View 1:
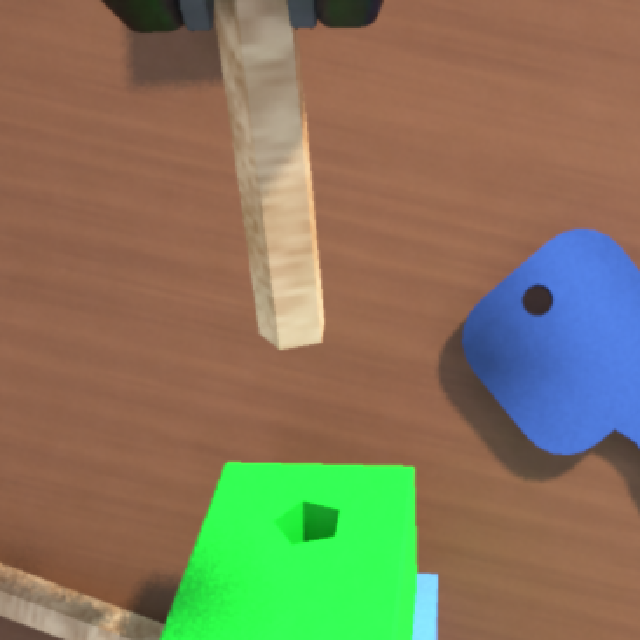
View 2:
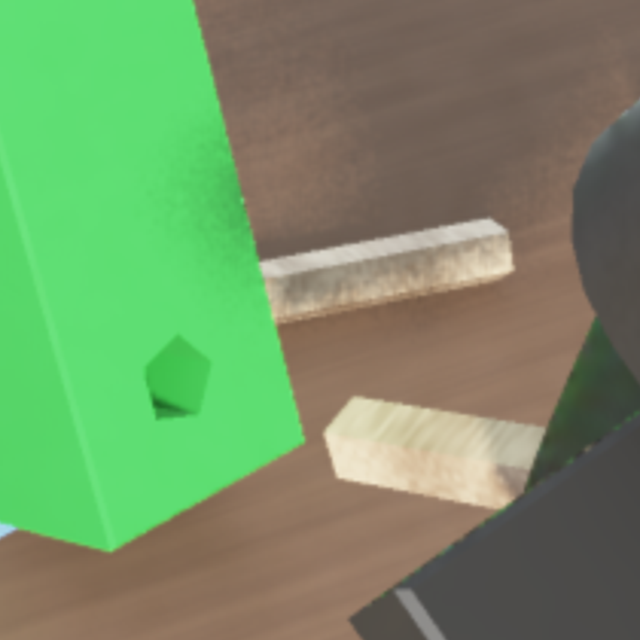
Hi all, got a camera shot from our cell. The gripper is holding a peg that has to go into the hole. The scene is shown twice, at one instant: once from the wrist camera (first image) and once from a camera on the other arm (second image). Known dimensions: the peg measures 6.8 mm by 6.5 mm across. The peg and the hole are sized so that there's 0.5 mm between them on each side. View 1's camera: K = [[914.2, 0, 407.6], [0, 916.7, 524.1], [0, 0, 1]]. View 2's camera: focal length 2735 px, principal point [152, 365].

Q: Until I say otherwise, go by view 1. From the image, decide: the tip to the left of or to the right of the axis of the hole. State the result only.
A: right
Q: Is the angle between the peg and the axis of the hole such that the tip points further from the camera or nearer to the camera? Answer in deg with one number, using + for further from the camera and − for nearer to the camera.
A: 0
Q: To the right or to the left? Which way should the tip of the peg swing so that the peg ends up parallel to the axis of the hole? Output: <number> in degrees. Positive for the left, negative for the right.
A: 0
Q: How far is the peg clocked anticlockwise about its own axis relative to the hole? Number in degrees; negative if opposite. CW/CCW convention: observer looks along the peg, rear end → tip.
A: 4
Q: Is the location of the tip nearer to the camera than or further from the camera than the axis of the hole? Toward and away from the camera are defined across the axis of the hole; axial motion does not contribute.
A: further
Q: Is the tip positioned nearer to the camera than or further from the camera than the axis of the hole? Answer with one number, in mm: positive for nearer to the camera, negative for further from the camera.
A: -3
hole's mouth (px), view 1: [308, 522]
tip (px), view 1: [294, 333]
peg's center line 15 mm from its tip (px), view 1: [277, 184]
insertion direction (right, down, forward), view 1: [0.02, 0.77, 0.64]
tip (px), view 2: [355, 439]
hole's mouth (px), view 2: [177, 380]
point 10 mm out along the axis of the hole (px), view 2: [250, 392]
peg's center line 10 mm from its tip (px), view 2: [439, 454]
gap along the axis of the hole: 23 mm
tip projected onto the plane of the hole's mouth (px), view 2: [182, 408]
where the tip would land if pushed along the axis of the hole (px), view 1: [314, 507]
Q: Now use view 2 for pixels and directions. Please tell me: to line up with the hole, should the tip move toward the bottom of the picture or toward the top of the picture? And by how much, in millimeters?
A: up, 2 mm
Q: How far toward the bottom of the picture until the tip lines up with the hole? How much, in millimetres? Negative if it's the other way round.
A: -2
